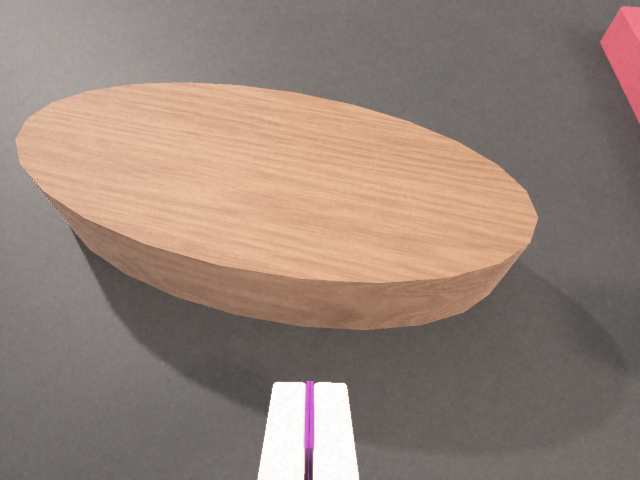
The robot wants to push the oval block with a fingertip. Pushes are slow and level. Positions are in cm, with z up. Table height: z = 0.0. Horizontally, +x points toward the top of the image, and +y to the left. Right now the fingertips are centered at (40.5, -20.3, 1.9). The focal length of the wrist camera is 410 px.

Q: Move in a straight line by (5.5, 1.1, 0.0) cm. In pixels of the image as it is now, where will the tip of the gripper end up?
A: (283, 248)

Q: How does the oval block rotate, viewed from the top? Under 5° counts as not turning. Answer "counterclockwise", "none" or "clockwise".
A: none

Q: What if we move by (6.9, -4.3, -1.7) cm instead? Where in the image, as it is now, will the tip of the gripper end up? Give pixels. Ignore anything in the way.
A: (413, 245)
